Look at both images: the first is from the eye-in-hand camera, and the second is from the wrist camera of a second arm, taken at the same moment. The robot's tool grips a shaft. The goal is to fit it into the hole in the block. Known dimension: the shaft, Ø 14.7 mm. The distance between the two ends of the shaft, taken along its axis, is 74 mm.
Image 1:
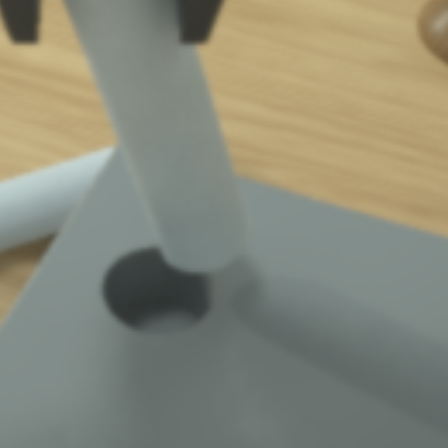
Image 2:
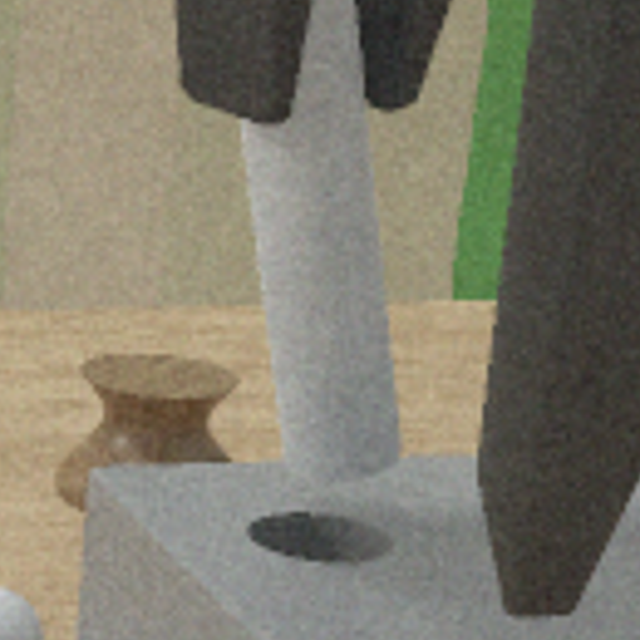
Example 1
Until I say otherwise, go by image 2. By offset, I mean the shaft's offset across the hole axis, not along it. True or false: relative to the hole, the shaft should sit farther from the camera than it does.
False
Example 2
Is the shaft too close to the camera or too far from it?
Too far
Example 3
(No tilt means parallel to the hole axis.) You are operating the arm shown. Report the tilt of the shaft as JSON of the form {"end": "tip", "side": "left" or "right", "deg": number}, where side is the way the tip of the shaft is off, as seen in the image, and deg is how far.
{"end": "tip", "side": "right", "deg": 11}
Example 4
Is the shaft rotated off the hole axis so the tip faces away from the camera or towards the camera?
Away
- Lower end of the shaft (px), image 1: (205, 235)
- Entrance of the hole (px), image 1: (158, 289)
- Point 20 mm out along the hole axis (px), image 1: (165, 206)
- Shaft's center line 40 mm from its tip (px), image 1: (139, 47)
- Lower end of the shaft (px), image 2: (342, 452)
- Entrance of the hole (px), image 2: (320, 537)
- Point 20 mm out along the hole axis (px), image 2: (337, 381)
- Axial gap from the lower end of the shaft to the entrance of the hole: 8.7 mm
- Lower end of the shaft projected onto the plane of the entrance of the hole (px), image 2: (335, 518)
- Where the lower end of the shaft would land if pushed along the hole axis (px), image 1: (201, 270)
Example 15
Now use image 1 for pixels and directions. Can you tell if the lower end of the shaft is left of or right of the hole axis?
Right
